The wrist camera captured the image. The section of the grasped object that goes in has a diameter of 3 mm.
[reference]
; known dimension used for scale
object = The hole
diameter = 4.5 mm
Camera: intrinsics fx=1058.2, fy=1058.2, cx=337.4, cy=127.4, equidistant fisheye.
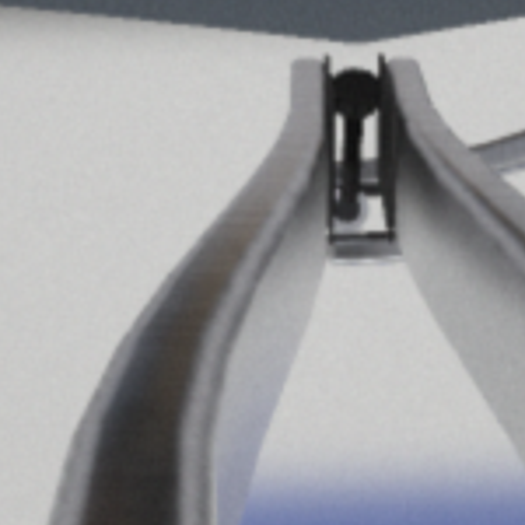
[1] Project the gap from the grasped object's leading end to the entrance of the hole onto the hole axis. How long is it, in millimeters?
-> Hard to tell from nearly end-on: probably 9 to 27 mm. A look from the side would help.
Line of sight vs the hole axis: 4°
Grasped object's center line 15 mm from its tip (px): [353, 129]
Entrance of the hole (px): [347, 209]
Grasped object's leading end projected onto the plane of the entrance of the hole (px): [348, 202]
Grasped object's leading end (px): [349, 197]
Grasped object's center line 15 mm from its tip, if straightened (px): [350, 189]
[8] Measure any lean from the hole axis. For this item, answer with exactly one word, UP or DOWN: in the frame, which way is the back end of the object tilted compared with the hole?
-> UP
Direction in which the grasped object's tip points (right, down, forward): [-0.02, 0.69, 0.73]
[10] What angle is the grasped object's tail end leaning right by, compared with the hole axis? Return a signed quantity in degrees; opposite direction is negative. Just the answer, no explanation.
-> 1
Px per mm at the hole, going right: 6.2
